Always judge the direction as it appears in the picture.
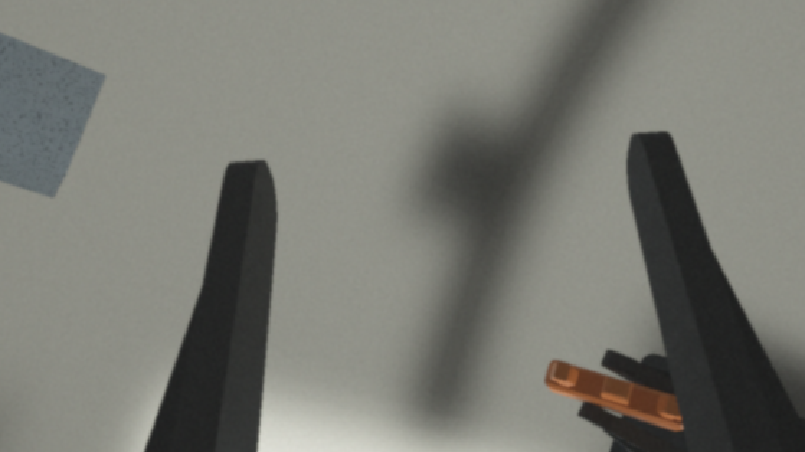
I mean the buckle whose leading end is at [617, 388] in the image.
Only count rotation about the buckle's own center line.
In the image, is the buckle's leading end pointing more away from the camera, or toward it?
Toward
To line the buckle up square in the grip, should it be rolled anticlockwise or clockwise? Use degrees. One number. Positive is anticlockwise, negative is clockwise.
-9
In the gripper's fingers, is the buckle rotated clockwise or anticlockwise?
Anticlockwise
